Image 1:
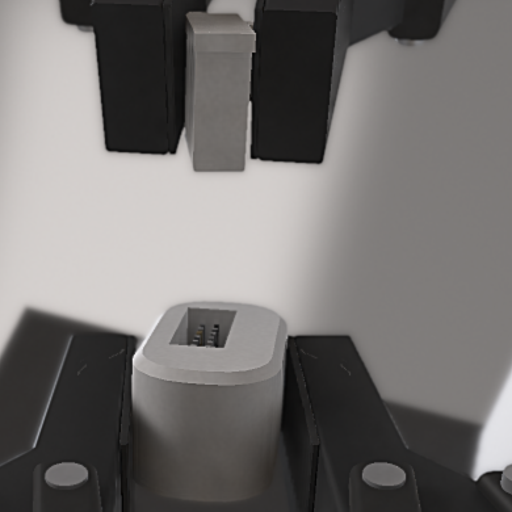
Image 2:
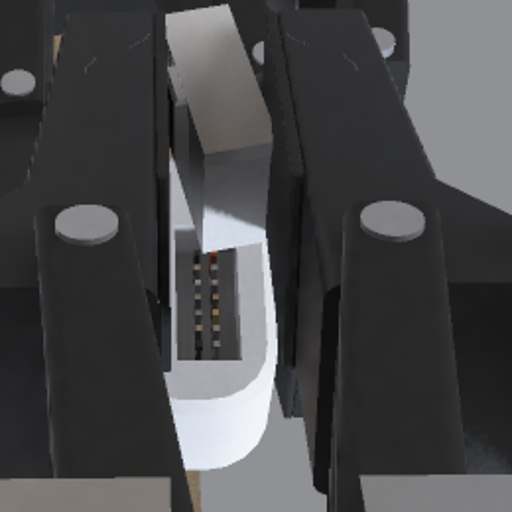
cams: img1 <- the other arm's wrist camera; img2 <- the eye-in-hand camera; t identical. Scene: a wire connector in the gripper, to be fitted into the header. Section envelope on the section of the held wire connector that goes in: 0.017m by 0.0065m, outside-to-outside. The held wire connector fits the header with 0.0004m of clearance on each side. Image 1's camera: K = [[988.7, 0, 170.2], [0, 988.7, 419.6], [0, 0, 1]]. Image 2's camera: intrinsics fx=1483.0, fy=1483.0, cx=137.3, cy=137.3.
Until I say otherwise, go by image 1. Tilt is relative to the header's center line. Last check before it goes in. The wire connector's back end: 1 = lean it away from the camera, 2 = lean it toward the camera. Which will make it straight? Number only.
1

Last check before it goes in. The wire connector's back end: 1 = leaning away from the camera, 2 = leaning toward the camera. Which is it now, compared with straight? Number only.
2

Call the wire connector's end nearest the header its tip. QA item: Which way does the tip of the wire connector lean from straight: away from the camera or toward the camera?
The tip leans 7° away from the camera.
